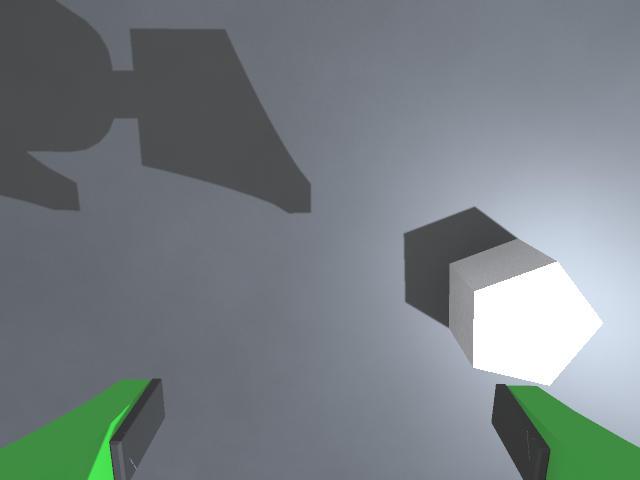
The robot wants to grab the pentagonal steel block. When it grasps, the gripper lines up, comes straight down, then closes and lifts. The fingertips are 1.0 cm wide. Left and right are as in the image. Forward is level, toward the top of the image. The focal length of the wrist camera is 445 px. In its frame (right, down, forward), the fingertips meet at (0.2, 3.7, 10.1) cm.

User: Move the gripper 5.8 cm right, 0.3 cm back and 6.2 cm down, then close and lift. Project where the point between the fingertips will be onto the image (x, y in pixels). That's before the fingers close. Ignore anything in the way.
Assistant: (487, 307)

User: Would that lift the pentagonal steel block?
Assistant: Yes

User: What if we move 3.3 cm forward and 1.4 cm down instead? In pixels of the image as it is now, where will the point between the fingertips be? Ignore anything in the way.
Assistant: (328, 245)

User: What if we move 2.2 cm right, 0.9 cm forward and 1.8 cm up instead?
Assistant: (448, 417)

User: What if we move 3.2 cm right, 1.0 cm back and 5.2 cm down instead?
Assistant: (420, 335)
